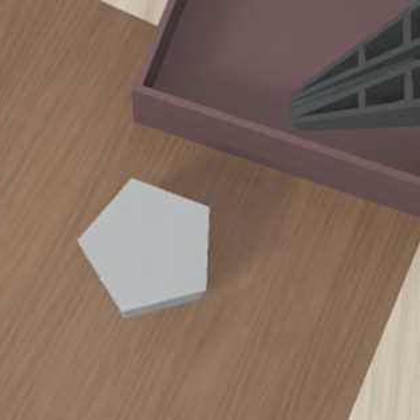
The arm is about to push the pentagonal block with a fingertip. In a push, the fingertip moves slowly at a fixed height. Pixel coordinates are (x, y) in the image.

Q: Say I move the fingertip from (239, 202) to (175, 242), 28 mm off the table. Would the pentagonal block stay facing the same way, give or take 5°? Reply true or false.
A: true
